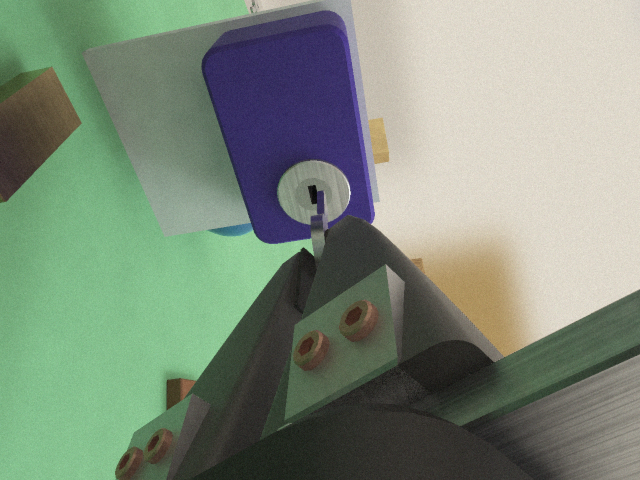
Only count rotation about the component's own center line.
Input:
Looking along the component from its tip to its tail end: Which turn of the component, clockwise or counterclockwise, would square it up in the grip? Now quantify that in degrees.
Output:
32° clockwise
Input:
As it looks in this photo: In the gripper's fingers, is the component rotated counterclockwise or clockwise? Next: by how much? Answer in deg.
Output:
32° clockwise
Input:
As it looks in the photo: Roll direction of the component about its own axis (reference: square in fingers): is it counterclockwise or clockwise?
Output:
clockwise
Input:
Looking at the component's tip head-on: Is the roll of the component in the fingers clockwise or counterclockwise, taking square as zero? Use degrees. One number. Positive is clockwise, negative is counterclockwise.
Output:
-32
